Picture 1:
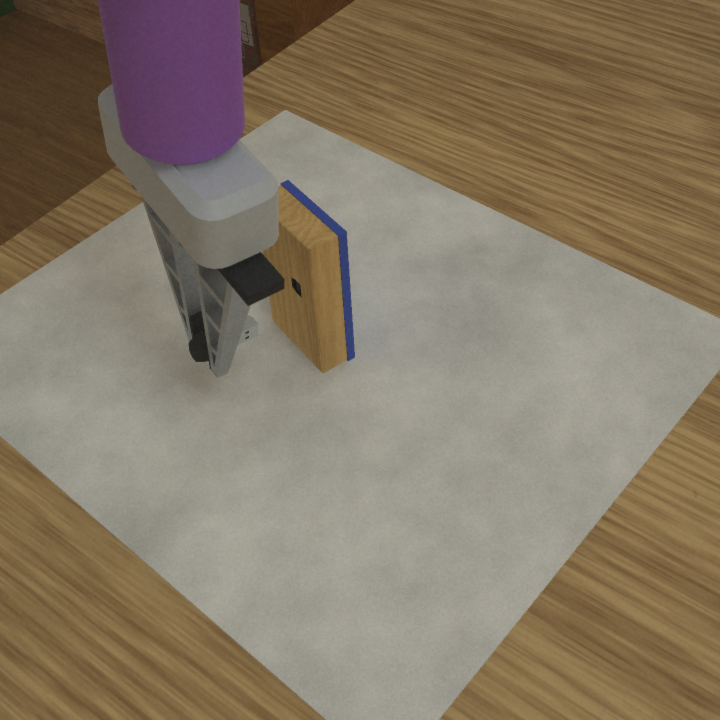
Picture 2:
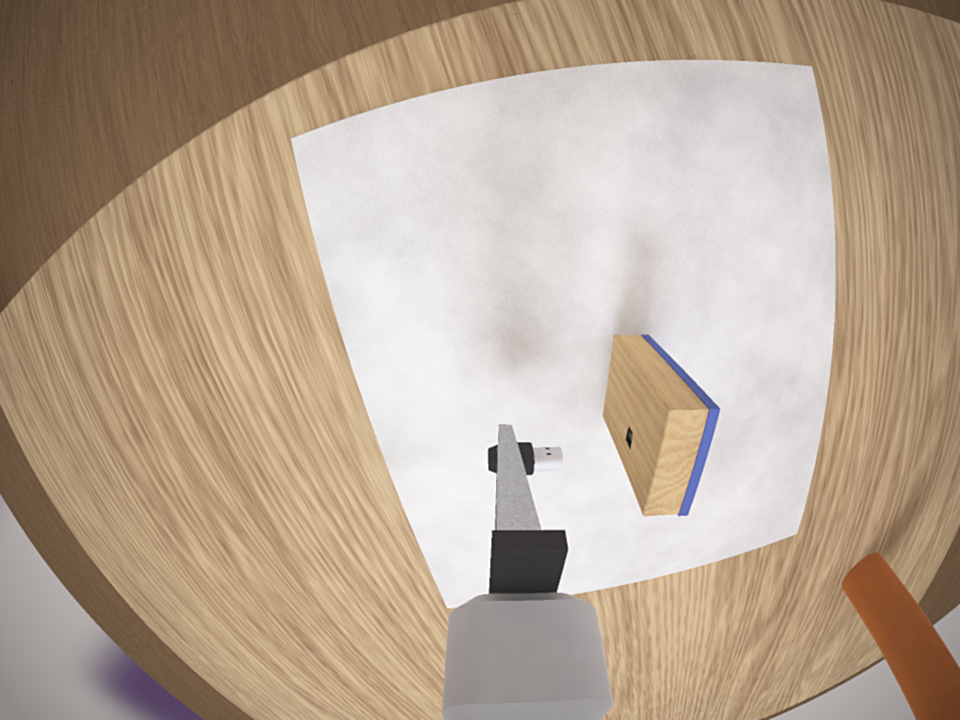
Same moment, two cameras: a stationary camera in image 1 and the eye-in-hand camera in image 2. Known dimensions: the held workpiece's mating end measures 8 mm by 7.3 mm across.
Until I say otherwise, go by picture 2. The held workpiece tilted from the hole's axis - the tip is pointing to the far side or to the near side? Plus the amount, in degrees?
4 degrees to the far side
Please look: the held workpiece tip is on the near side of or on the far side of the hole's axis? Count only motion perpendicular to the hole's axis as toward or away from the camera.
Far side
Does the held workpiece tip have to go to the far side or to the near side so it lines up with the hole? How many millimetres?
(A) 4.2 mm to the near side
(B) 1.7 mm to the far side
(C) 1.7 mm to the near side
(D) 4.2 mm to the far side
A
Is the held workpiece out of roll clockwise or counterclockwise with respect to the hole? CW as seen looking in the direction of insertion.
Clockwise
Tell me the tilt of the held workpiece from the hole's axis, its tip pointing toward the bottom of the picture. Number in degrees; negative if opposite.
-3
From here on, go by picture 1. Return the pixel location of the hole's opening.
(296,286)
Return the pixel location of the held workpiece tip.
(253,324)
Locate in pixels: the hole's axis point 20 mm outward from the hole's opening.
(259,305)
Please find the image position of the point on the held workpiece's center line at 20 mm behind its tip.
(213,342)
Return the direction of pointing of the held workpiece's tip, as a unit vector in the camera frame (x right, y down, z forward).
[0.81, -0.40, 0.44]
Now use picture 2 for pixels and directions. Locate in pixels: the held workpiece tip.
(560,457)
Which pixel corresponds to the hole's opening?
(629,437)
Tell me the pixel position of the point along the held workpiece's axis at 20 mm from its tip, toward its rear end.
(512,459)
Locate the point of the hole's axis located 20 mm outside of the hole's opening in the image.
(582,437)
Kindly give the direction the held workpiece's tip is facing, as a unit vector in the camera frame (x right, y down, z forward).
[1.00, 0.00, 0.04]
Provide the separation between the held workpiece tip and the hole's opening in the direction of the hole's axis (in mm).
28.4
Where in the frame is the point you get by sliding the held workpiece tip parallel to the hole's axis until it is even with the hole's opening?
(626,457)
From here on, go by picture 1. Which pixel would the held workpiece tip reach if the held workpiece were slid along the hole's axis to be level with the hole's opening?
(307,296)
